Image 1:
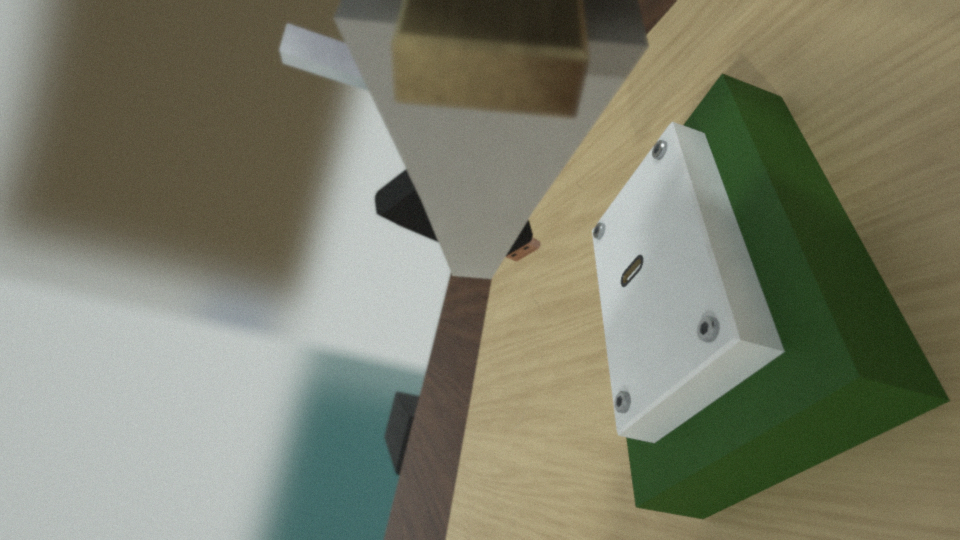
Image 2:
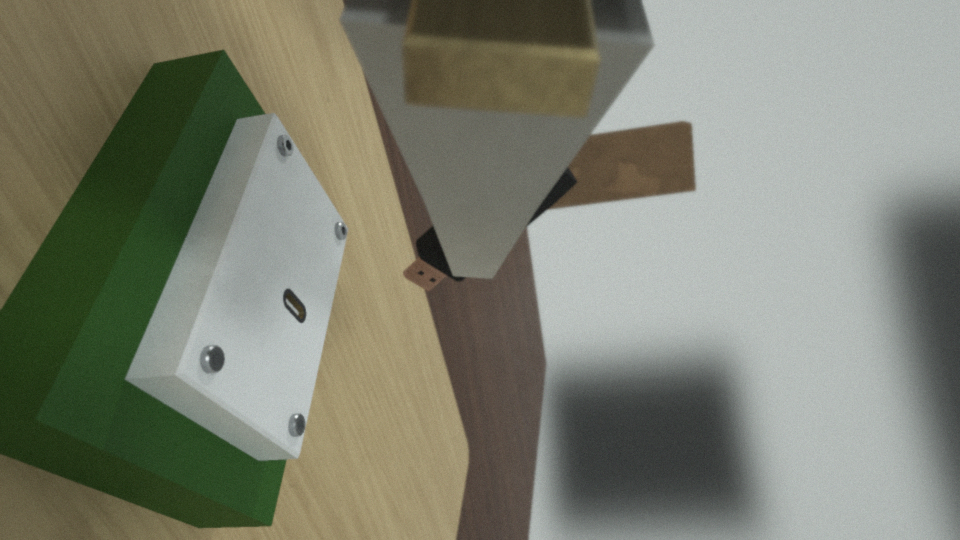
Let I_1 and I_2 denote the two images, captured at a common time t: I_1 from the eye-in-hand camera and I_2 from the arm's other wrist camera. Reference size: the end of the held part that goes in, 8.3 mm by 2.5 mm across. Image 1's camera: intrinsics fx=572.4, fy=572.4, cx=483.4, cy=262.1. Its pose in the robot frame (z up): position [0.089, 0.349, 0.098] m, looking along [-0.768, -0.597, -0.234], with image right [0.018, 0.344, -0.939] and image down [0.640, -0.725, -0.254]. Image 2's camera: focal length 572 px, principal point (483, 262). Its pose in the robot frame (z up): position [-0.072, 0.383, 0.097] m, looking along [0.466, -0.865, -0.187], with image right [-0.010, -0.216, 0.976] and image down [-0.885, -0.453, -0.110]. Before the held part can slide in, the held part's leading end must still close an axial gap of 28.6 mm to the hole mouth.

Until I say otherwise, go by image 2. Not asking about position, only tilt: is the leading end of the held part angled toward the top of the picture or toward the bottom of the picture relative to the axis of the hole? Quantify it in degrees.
down, 31 degrees
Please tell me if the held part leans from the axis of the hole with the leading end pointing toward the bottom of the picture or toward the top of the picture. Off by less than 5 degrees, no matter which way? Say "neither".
down
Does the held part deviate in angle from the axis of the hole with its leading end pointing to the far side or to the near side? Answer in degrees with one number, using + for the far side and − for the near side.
13
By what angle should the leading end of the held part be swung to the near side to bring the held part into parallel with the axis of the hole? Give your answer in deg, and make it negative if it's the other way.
13
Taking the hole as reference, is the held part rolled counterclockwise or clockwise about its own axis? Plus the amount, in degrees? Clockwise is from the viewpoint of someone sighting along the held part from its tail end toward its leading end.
clockwise, 3 degrees
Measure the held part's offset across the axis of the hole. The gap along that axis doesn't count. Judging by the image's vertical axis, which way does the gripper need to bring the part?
Down
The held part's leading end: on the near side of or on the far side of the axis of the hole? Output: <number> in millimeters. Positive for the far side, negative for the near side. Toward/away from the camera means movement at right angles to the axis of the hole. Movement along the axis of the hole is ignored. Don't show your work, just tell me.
1.9
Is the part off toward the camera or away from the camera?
away from the camera
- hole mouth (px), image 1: (631, 271)
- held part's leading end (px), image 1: (527, 251)
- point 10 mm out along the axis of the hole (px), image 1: (596, 261)
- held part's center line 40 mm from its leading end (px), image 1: (401, 190)
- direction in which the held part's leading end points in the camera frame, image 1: [0.64, 0.27, 0.72]
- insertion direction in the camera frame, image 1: [0.94, 0.25, 0.23]
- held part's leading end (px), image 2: (415, 281)
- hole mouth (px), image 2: (294, 306)
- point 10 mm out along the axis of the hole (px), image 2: (335, 301)
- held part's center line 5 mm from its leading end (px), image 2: (431, 268)
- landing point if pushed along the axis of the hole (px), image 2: (298, 294)
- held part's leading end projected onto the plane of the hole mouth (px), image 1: (633, 281)
